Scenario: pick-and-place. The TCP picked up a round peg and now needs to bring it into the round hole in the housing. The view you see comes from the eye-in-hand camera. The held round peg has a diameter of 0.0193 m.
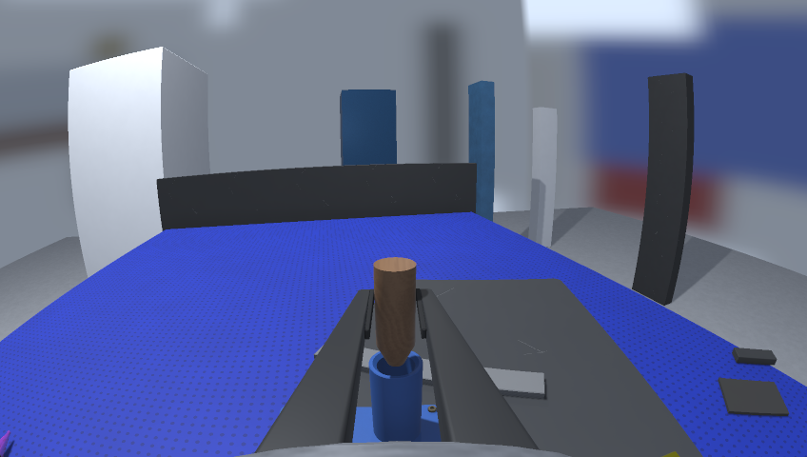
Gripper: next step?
It's lined up and straight, so slide it straight in.
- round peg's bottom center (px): (395,361)
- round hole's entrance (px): (395,362)
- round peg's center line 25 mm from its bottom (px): (395,319)
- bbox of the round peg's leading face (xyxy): [387, 356, 404, 366]
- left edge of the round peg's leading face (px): (387,361)
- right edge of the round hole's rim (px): (415,361)
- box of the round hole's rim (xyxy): [376, 351, 415, 373]
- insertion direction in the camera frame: [0.01, 0.98, 0.22]
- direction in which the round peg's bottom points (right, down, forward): [0.01, 0.98, 0.22]

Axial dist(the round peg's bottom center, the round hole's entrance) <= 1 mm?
yes
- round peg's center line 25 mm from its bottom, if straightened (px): (395,319)
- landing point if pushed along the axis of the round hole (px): (395,361)
